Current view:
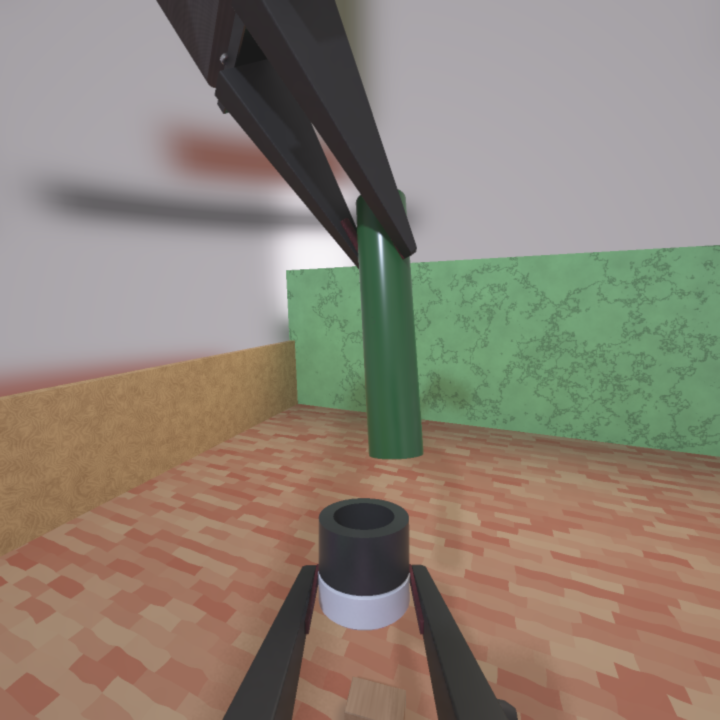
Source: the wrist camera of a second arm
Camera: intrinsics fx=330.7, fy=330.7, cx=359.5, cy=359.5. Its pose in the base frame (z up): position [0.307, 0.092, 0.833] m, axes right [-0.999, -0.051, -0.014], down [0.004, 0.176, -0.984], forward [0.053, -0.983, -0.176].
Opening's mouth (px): [363, 515]
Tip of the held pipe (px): [396, 454]
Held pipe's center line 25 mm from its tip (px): [392, 400]
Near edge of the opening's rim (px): [362, 529]
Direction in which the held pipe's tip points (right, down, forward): [0.05, 0.99, -0.11]
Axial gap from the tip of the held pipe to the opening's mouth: 22.3 mm
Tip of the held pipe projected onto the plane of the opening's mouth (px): [396, 502]

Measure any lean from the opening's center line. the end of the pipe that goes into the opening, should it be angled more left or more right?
left

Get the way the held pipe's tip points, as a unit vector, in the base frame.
[-0.05, 0.28, -0.96]

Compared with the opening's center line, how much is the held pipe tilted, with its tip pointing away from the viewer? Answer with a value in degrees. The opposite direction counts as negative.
-4

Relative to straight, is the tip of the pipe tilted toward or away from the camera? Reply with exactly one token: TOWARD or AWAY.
TOWARD

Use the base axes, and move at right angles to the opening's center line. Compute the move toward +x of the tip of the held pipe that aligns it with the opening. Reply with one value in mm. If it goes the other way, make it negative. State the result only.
14.6

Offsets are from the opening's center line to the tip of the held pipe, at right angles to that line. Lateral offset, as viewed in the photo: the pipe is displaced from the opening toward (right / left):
Right

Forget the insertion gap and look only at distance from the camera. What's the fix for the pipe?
Move it toward the camera.
